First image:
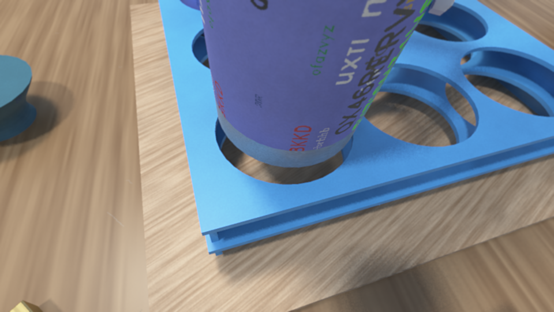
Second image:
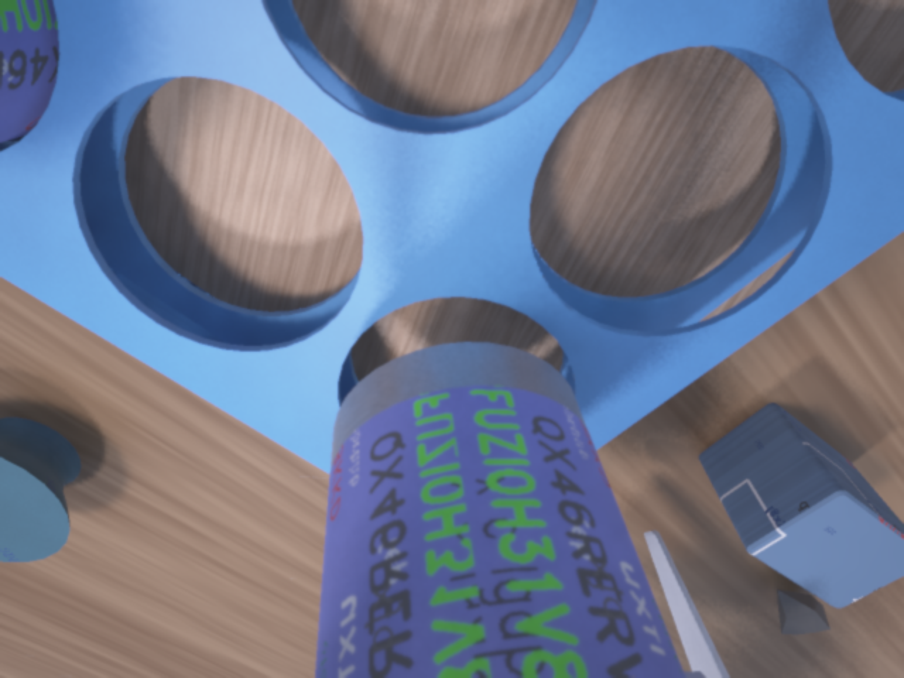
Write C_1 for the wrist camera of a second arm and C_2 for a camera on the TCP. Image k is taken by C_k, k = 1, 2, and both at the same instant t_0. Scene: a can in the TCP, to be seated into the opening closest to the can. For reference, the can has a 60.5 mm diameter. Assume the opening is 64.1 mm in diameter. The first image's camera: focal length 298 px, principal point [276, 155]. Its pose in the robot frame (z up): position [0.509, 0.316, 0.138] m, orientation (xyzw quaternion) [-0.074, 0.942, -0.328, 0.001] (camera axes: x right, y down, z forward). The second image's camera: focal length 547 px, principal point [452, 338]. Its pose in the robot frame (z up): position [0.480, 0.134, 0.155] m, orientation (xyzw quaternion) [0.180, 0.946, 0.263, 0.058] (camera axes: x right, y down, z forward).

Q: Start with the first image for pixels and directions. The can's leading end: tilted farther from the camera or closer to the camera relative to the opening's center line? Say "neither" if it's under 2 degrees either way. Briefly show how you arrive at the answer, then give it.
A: Leading end at [287, 106]
30 mm back along its center line: [297, 54]
If it were straight, that would be at [293, 43]
The difference has a component of 8.8 px closer to the camera
At about 1.59 px/mm, that's 8.8 / 1.59 = 5.5 mm
Its back end leans asin(5.5 / 30) = 11° that way, so its leading end points farther from the camera
Answer: farther
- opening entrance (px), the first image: [284, 126]
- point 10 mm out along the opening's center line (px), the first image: [286, 110]
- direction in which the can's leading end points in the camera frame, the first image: [-0.08, 0.46, 0.88]
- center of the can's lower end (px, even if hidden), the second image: [456, 429]
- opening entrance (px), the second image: [456, 402]
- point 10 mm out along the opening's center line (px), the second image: [456, 426]
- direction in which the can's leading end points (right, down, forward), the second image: [-0.11, -0.63, 0.77]
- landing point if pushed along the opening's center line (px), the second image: [456, 400]
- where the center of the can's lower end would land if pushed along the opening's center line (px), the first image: [285, 125]
